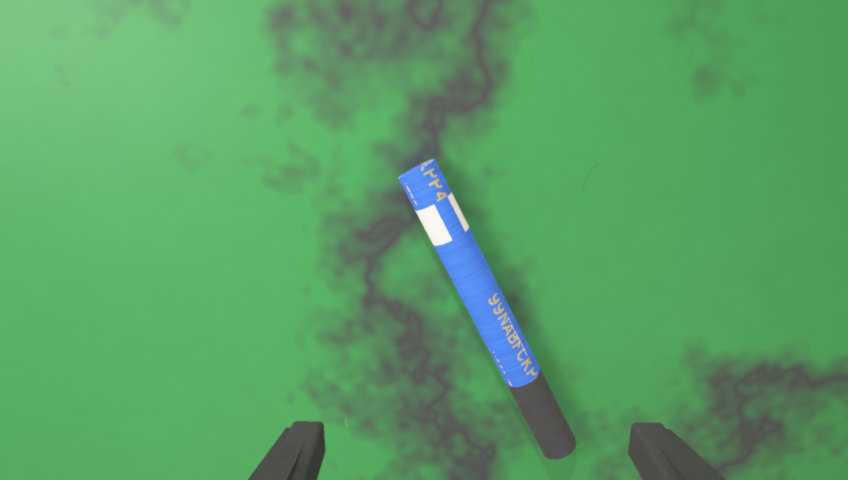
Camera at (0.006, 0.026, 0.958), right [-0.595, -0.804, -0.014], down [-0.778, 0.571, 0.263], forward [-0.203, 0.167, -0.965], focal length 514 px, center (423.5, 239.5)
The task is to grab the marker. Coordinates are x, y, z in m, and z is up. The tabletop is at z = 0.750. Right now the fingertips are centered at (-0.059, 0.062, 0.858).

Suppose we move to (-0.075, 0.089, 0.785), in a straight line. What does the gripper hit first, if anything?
Nothing

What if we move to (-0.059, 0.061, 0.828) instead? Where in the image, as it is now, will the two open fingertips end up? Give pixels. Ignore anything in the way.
(347, 368) and (588, 368)

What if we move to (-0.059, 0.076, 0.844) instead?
(292, 430) and (559, 432)

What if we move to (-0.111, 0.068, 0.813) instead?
(436, 469) and (642, 470)

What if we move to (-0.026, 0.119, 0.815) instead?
(143, 368) and (361, 369)

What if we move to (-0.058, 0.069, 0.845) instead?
(311, 417) and (583, 418)

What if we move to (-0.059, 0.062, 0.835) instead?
(342, 381) and (596, 382)

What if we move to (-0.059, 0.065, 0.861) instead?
(311, 452) and (620, 454)
